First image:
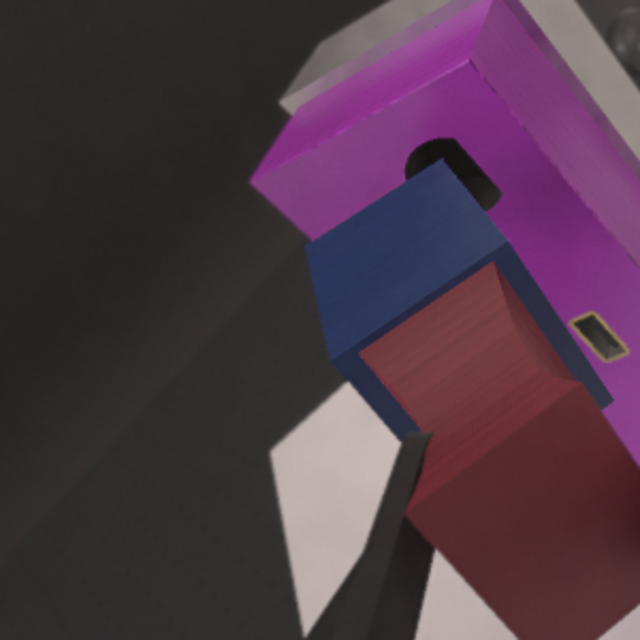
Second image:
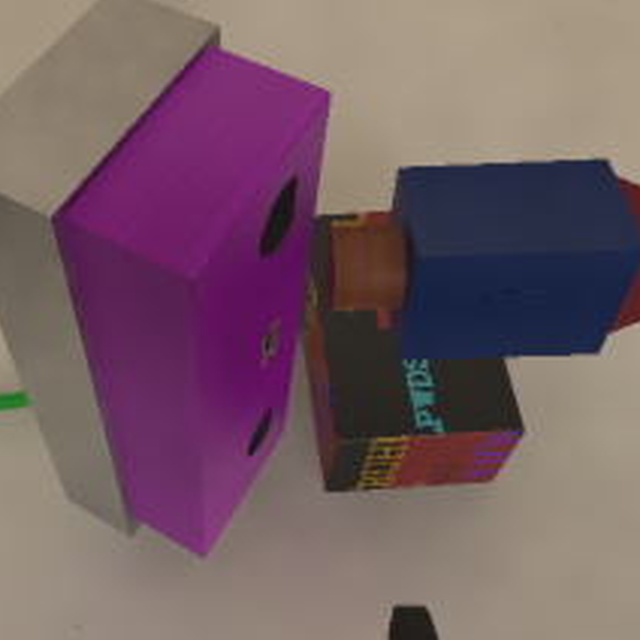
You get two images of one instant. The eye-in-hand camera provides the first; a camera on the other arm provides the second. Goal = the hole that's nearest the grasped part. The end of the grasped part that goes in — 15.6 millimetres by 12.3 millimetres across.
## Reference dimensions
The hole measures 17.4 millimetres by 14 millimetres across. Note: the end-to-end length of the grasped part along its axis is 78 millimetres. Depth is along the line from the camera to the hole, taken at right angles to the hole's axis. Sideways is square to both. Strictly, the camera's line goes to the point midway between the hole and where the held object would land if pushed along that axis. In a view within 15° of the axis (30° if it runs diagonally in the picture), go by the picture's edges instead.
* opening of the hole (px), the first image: (455, 178)
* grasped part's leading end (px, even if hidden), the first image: (411, 243)
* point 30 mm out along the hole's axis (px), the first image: (412, 299)
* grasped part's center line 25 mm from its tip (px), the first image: (442, 302)
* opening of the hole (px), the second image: (282, 216)
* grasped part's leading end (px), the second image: (330, 268)
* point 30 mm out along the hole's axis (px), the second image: (428, 281)
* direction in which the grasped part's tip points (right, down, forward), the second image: [-1.00, 0.03, 0.06]
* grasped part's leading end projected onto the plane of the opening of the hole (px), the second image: (266, 239)
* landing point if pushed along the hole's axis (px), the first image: (429, 194)
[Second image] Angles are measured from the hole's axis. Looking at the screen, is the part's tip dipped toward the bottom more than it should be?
Yes
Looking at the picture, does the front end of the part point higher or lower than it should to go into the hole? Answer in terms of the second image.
lower
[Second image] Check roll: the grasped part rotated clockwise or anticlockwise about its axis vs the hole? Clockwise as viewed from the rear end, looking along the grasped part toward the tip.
clockwise
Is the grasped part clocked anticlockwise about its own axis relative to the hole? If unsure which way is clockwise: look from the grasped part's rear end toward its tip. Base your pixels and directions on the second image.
no
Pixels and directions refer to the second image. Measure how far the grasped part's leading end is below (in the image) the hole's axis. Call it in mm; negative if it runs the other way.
+5.1
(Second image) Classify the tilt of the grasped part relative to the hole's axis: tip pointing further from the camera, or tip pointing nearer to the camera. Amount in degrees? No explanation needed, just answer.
19 degrees nearer
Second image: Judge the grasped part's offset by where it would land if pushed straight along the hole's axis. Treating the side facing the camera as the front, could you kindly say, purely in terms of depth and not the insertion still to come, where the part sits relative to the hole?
In front of it
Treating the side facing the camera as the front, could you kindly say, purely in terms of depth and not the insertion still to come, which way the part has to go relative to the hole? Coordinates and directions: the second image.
Toward the back
